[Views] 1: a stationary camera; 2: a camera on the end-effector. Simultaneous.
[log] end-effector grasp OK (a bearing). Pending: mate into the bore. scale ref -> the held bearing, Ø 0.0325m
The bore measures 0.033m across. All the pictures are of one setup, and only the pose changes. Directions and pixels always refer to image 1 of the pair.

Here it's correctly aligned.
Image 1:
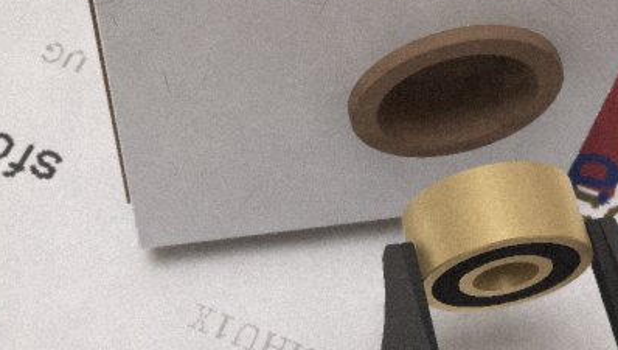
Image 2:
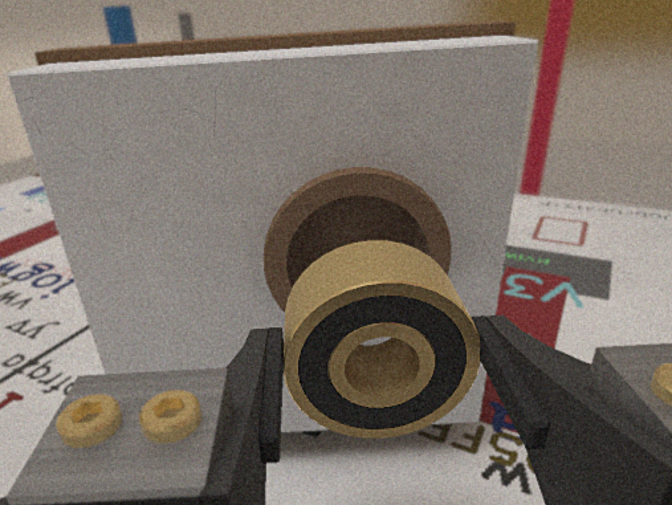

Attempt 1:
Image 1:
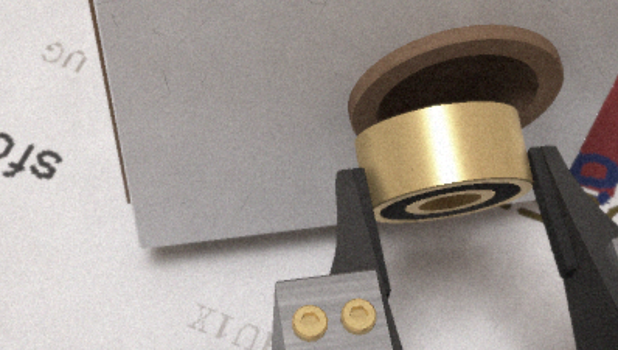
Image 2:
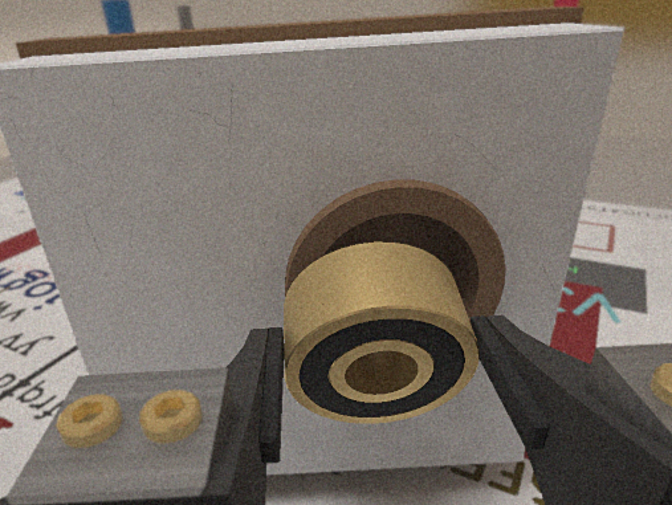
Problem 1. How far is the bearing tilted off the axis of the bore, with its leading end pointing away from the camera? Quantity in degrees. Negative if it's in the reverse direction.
-14
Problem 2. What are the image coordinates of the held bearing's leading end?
(435, 129)
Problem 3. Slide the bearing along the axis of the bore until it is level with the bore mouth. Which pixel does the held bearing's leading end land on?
(429, 106)

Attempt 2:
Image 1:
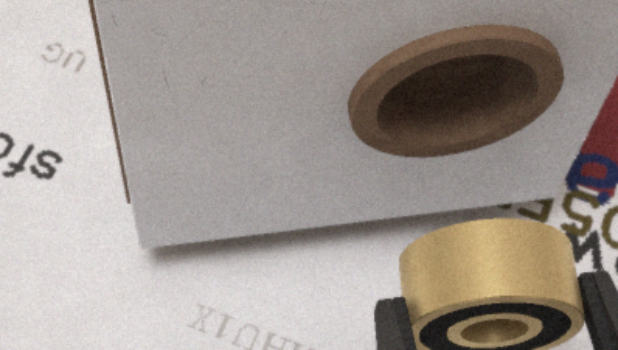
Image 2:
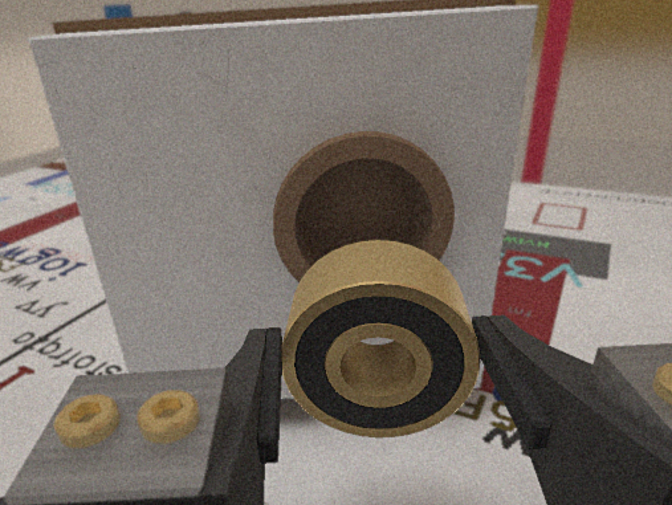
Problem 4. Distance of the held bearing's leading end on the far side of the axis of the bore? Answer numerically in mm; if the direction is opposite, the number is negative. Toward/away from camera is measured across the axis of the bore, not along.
5
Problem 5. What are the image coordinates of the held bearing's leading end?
(484, 256)
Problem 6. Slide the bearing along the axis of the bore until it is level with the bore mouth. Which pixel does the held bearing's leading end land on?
(447, 118)

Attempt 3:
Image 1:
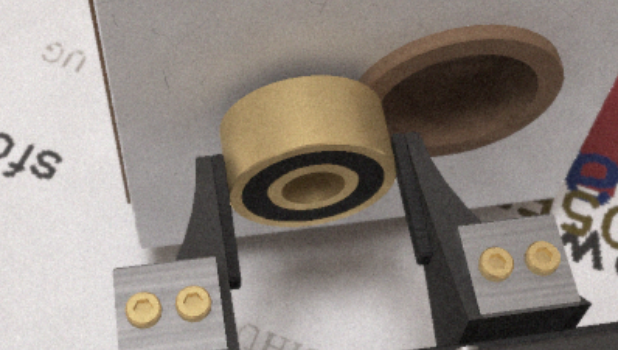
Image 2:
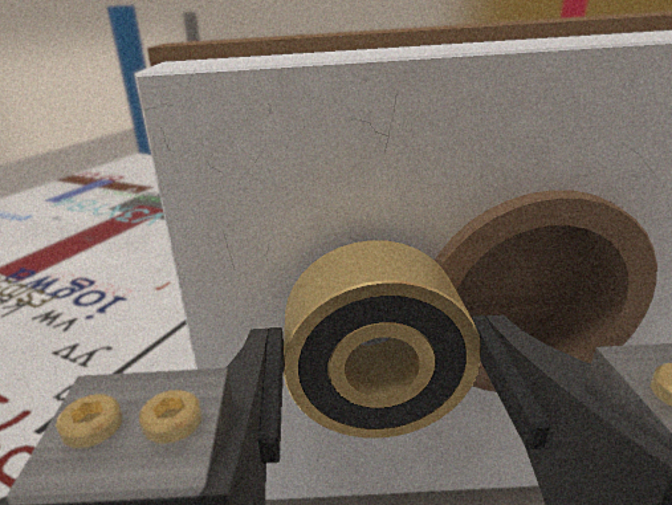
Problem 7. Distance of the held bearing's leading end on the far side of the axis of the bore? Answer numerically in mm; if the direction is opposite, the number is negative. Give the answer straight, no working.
-7
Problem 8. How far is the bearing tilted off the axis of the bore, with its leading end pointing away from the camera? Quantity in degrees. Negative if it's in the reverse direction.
0
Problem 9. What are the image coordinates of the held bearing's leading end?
(301, 122)
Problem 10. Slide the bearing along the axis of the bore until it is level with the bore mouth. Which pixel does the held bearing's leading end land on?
(300, 121)
